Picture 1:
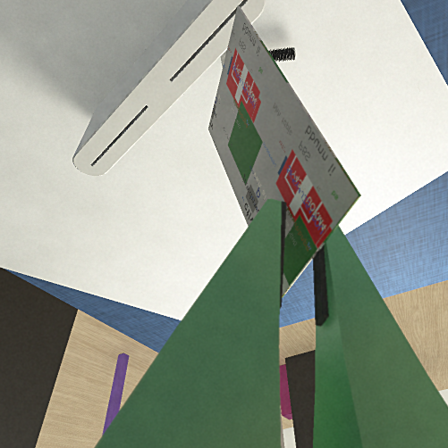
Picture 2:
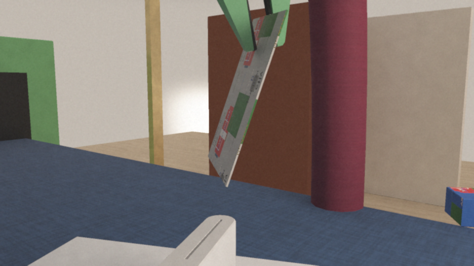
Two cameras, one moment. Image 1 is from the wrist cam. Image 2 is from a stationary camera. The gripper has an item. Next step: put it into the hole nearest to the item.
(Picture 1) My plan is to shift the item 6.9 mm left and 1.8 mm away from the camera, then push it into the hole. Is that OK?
Not yet. Tilt the item's rear end 17 degrees left and 8 degrees towards the camera, pivoting on its tip. Twist it 30 degrees clockwise, as seen from its rear end. Then make that move, and guide it straight in.
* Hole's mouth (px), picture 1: (206, 42)
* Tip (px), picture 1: (221, 75)
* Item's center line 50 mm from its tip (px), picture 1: (266, 165)
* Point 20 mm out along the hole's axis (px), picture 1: (205, 60)
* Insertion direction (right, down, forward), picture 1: [-0.15, -0.72, 0.68]
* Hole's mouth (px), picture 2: (205, 236)
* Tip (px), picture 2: (216, 170)
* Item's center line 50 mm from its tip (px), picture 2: (246, 82)
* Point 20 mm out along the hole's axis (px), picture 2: (205, 201)
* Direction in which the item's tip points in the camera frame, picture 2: [-0.32, 0.94, 0.13]
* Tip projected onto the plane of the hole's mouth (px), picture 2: (216, 233)
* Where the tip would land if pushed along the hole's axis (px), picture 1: (221, 40)
